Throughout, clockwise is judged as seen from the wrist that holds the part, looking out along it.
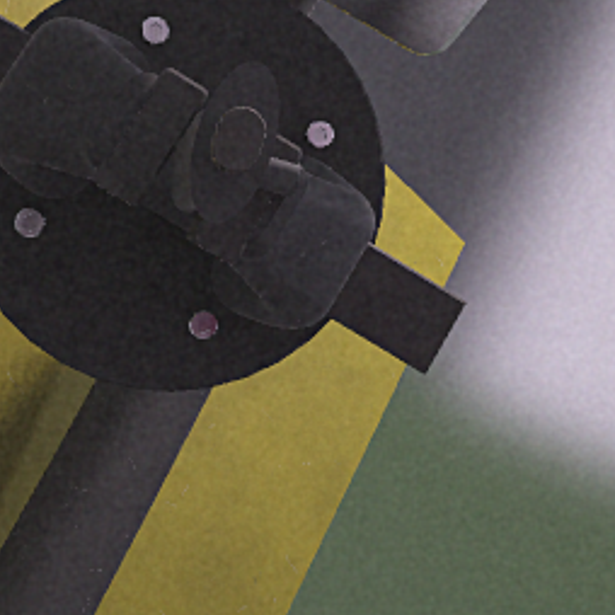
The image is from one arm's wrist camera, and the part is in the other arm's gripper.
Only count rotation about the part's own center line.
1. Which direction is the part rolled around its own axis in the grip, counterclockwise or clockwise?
Clockwise
